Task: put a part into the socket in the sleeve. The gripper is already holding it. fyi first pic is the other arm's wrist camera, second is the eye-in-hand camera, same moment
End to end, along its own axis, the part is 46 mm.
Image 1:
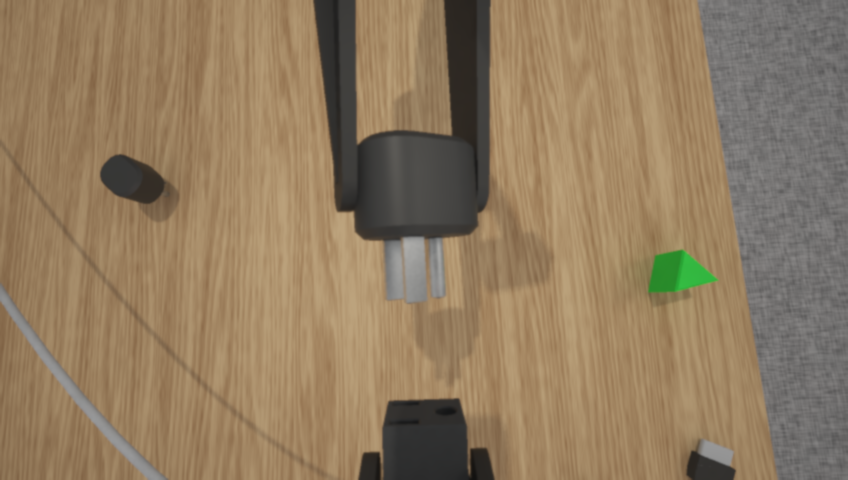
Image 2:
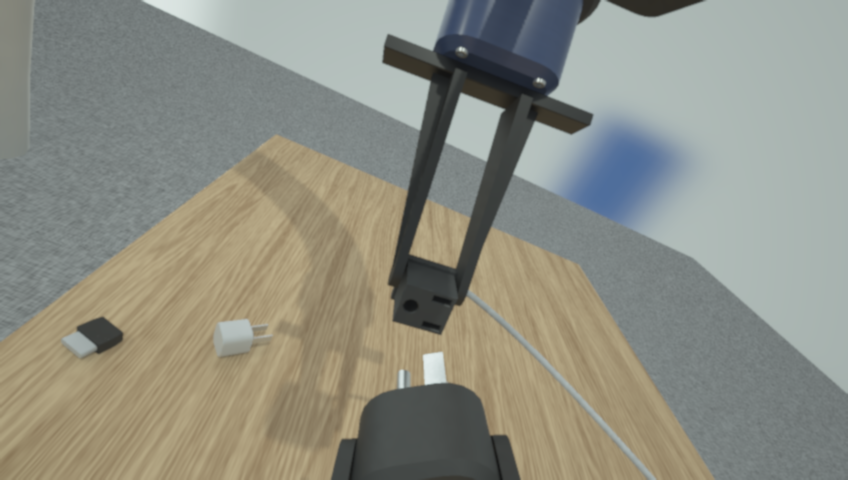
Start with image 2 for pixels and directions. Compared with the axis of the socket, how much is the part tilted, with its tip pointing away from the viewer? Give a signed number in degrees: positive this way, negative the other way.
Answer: -1
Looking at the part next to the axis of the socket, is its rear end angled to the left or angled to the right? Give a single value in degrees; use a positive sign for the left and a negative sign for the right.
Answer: -1
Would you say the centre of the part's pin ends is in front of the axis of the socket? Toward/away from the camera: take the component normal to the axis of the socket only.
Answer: no
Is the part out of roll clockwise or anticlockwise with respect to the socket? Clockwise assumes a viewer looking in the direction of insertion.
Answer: anticlockwise
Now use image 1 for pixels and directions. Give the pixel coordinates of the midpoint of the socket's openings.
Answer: (424, 411)
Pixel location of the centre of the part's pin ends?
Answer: (421, 299)
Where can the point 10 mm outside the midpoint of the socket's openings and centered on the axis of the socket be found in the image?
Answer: (423, 374)
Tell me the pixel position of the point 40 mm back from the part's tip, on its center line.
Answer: (413, 163)
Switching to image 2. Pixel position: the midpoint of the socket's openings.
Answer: (424, 310)
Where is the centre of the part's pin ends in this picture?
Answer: (420, 371)
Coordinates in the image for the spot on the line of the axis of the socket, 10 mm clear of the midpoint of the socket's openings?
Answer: (425, 325)
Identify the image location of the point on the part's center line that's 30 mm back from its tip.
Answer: (424, 451)
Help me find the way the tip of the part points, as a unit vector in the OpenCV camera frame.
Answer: [-0.04, -0.41, 0.91]
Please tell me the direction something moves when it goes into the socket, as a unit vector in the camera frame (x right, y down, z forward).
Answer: [-0.02, -0.39, 0.92]
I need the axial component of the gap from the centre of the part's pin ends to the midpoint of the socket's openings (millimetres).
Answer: 29.8 mm
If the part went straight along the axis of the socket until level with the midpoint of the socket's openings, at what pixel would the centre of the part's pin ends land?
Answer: (420, 320)
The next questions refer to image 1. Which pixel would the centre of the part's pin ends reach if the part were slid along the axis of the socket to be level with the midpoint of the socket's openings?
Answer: (424, 404)
